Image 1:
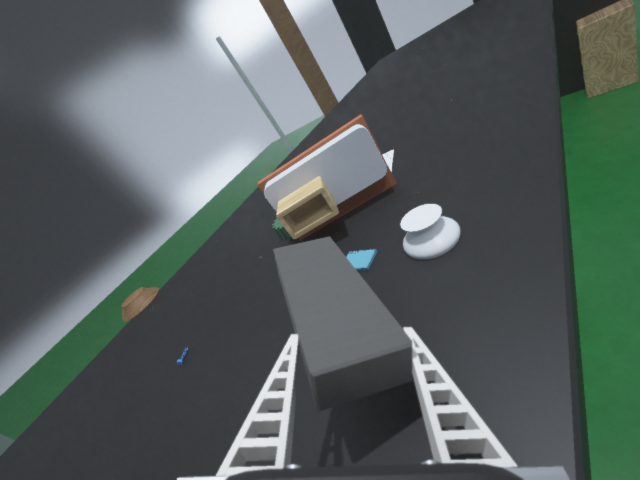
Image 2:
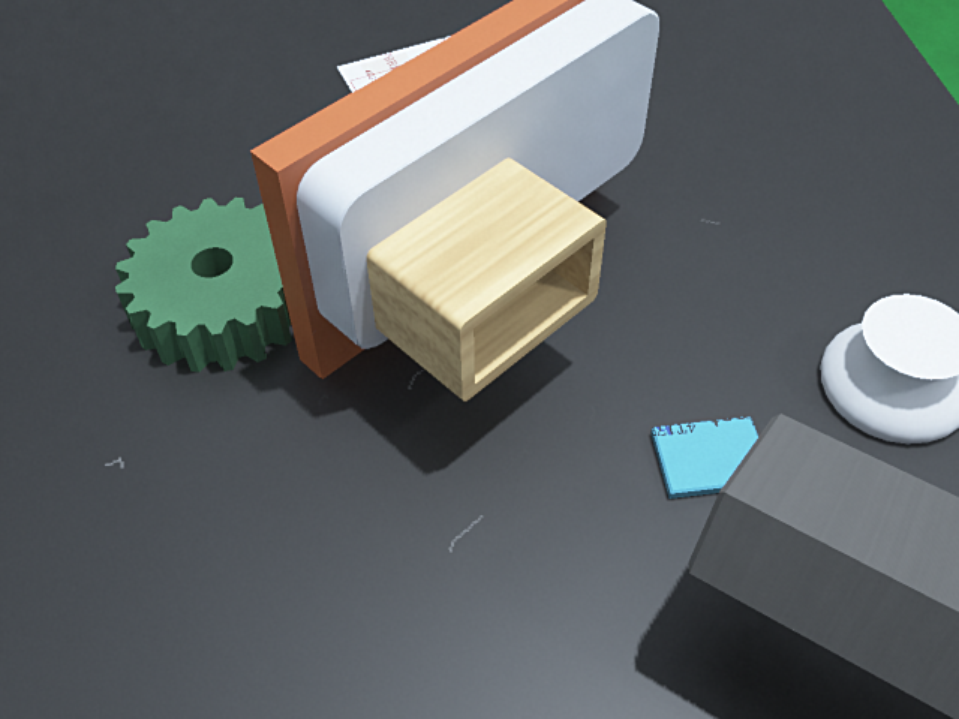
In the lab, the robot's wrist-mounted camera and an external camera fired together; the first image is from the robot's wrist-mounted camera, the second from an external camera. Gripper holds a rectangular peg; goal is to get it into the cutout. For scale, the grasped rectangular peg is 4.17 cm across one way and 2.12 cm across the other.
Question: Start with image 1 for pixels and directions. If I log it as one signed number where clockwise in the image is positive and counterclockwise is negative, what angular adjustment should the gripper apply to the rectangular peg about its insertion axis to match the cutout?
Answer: -26°
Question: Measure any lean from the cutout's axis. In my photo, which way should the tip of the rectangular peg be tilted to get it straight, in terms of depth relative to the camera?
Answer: Toward the camera
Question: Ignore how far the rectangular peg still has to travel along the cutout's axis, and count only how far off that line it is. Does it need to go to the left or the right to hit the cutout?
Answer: right
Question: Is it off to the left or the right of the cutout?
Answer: left
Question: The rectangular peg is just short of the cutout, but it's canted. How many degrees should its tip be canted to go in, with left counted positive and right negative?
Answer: -11°
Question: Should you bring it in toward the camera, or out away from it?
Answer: In toward the camera
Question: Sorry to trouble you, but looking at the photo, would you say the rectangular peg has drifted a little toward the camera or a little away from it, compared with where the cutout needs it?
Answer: away
